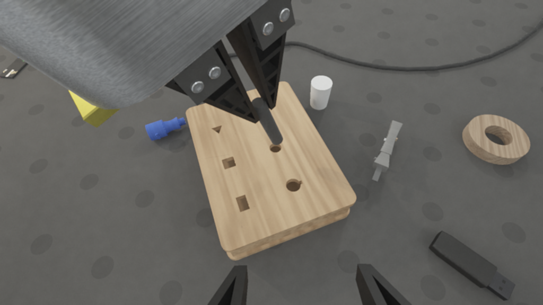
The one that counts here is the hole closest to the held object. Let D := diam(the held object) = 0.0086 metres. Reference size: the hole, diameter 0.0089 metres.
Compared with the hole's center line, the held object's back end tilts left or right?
left
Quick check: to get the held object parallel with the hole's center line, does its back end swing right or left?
right
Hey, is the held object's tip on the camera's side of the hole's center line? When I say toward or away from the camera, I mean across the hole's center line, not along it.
yes
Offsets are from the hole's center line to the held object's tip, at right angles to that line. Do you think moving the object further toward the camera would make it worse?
Yes
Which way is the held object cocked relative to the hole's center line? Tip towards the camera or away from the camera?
away
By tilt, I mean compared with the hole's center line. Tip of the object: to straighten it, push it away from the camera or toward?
Toward
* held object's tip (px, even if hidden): (277, 140)
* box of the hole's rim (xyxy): [269, 142, 281, 152]
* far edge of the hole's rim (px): (275, 142)
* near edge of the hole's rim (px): (275, 152)
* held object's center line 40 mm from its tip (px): (261, 110)
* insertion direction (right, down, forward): [0.03, 0.56, 0.83]
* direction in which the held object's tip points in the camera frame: [0.25, 0.39, 0.89]
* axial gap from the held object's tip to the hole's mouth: 16 mm
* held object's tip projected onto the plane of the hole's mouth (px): (277, 153)
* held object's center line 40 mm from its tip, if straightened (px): (276, 99)
